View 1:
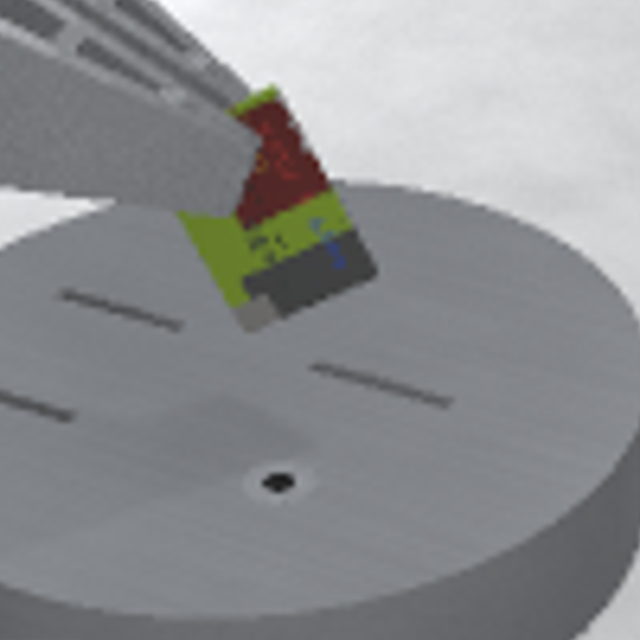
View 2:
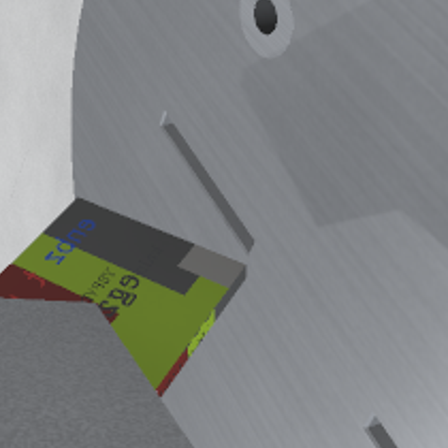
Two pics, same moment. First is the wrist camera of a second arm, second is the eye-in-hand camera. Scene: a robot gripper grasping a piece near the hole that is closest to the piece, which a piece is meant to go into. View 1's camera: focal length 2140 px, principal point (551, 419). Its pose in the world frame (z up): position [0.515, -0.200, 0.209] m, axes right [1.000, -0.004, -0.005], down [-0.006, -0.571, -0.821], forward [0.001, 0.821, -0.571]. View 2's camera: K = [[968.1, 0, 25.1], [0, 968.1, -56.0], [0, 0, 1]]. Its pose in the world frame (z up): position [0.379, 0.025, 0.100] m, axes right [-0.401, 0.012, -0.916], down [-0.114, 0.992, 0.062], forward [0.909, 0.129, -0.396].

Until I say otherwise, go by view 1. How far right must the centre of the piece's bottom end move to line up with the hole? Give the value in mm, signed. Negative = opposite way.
+9.6

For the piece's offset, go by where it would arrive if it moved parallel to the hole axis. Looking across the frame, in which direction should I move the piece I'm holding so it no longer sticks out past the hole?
To the right.

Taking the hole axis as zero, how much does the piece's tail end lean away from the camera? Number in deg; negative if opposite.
+20.2

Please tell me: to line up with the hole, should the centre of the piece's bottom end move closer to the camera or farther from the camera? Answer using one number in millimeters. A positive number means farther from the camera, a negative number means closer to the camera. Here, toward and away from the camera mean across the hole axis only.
-2.8

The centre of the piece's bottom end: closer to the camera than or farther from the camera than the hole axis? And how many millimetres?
2.8 mm farther

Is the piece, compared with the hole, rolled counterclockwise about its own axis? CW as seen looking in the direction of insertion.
Yes

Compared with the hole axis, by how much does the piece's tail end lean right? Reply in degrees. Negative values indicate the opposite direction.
-24.6

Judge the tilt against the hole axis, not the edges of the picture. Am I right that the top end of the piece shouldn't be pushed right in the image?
No
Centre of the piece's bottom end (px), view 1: (312, 304)
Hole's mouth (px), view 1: (380, 383)
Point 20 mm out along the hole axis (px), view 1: (373, 272)
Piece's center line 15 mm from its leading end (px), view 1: (263, 218)
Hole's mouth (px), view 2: (203, 179)
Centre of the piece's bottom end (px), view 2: (158, 234)
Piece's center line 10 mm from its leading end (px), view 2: (116, 283)
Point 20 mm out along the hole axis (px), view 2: (75, 202)
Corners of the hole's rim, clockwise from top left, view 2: (164, 113), (252, 240), (247, 253), (160, 125)
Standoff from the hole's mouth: 13.3 mm
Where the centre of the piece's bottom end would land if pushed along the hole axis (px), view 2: (245, 216)
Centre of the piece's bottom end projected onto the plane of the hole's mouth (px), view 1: (318, 377)

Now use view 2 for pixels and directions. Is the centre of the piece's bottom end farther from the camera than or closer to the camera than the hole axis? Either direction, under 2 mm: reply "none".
Closer

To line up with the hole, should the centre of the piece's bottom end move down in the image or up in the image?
Up
